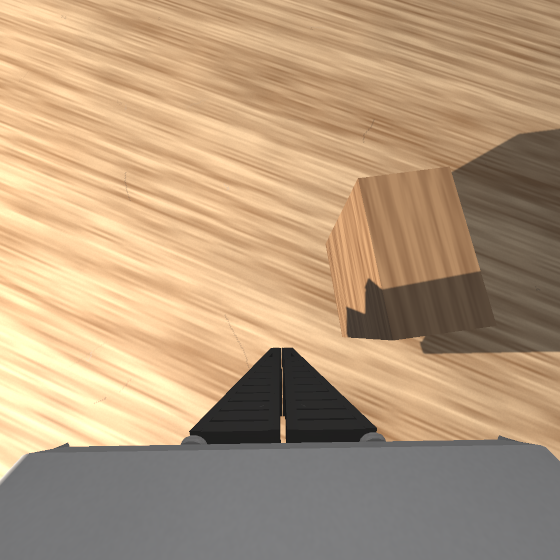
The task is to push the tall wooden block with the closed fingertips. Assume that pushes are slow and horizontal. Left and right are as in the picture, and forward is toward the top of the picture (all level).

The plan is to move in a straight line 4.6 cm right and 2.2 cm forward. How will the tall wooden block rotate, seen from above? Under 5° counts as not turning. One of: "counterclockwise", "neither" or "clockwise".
counterclockwise
